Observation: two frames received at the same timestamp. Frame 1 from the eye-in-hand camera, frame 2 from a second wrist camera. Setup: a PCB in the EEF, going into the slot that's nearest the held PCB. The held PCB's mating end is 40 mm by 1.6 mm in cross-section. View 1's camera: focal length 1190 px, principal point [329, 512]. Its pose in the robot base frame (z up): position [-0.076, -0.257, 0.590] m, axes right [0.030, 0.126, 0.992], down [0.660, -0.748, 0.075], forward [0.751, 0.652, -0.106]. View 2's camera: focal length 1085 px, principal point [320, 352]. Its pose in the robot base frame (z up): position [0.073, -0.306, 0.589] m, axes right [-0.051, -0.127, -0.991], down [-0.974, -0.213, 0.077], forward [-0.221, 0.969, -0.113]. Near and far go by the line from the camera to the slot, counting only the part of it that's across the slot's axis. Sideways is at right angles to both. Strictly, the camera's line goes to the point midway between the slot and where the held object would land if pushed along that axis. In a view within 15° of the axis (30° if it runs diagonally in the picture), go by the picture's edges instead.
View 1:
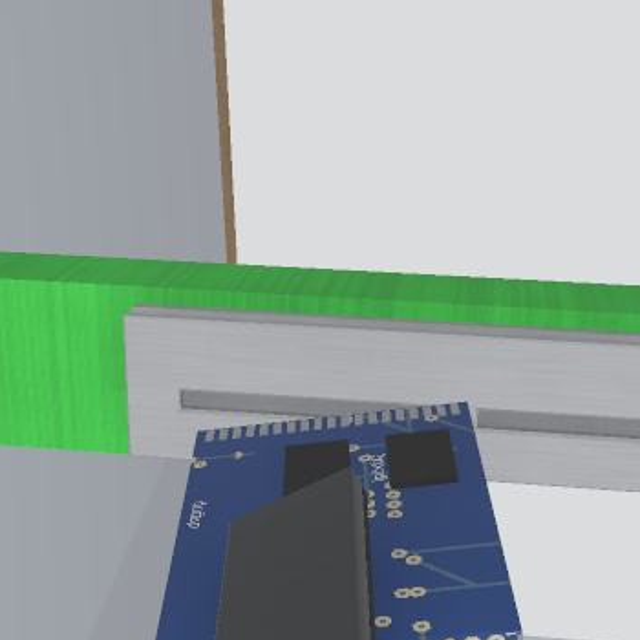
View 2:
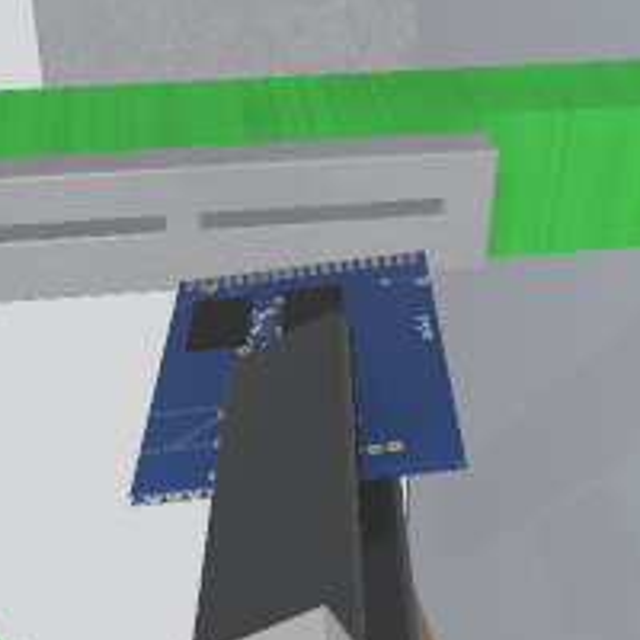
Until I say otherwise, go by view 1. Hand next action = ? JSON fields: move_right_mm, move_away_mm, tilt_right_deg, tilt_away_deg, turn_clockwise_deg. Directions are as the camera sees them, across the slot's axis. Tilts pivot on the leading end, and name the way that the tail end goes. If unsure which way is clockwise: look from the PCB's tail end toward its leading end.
{"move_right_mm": -4.2, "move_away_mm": 4.4, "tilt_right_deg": -9, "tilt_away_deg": -4, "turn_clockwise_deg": 8}
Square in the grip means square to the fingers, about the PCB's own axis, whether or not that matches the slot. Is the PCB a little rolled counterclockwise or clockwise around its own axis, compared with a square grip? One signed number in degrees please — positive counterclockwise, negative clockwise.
-21
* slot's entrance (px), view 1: [307, 408]
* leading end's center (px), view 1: [332, 420]
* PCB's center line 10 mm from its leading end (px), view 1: [332, 452]
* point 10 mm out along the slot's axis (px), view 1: [298, 430]
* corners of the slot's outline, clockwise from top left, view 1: [179, 391], [439, 408], [437, 426], [179, 409]
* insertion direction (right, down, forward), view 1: [0.13, -0.40, 0.91]
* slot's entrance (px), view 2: [324, 215]
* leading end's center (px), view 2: [301, 270]
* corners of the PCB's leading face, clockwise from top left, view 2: [180, 281], [423, 250], [424, 259], [182, 289]
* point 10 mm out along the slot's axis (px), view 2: [333, 246]
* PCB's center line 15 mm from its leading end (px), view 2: [300, 314]
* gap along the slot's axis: 12 mm
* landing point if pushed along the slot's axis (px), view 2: [293, 231]
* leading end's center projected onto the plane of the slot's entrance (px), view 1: [341, 394]
